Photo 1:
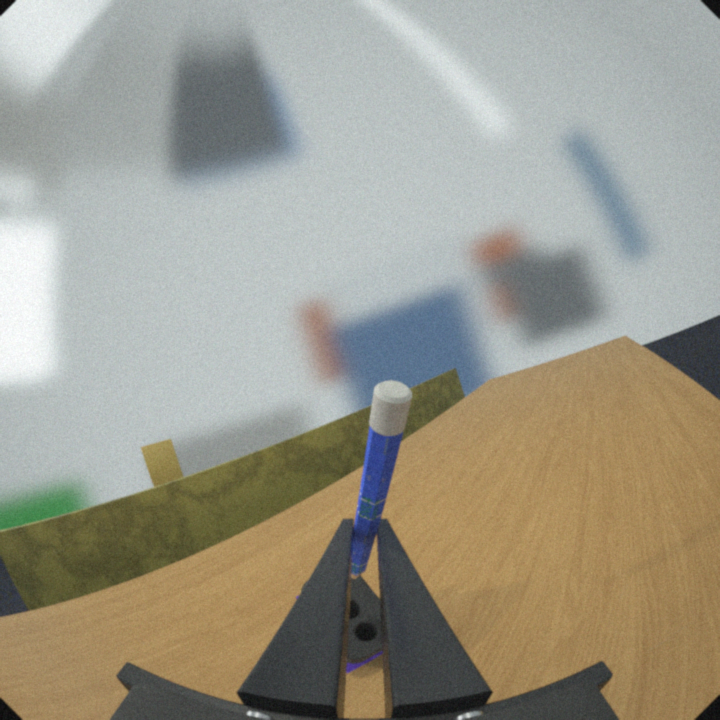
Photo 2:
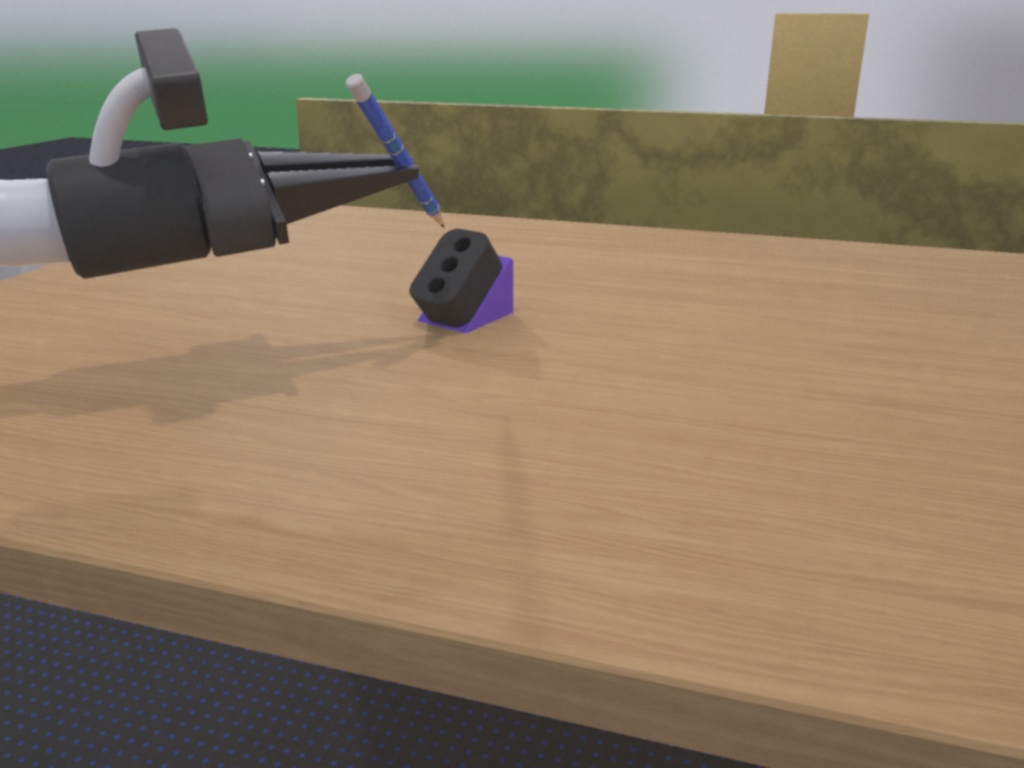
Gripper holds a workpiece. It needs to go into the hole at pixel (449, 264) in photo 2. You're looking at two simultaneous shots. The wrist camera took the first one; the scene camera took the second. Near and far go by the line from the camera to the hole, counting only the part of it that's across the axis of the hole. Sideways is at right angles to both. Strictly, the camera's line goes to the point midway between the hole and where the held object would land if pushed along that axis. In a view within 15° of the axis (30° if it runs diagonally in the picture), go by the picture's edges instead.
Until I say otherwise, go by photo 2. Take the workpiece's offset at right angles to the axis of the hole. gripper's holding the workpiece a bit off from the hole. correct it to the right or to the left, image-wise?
to the left
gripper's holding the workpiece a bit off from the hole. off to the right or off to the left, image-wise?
to the right
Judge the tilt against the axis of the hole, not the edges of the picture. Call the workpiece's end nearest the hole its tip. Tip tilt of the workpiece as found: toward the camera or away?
As found, the tip is tilted 3° away from the camera.
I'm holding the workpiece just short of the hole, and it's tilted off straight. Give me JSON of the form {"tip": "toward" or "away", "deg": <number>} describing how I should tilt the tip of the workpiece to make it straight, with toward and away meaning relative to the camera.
{"tip": "toward", "deg": 3}
